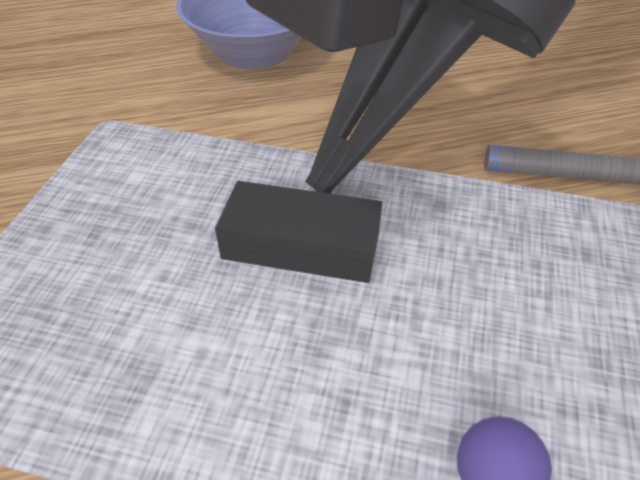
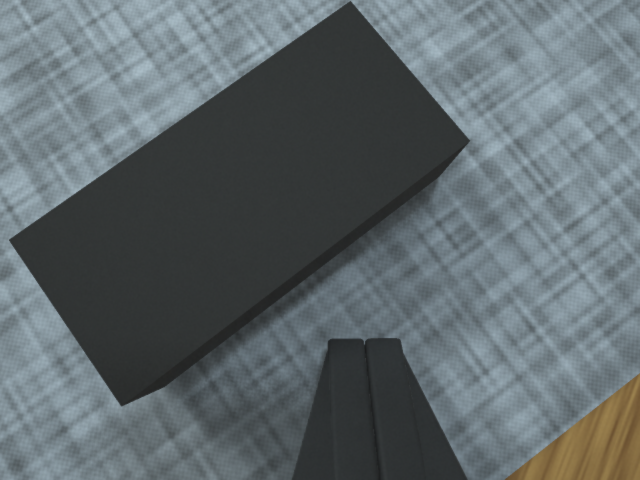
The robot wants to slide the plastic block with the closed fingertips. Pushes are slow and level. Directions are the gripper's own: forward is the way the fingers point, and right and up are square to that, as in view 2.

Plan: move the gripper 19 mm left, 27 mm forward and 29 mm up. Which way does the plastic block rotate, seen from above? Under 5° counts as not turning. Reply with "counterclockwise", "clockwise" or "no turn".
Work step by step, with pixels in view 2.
The push goes from (363, 350) to (276, 174).
In view 2, it goes mostly up.
The center of mass is at (252, 204). Projected to the push's height, it's at (255, 209).
The push's line passes right of the center of mass.
Pushing up, right of the center of mass, turns it counterclockwise.
Answer: counterclockwise
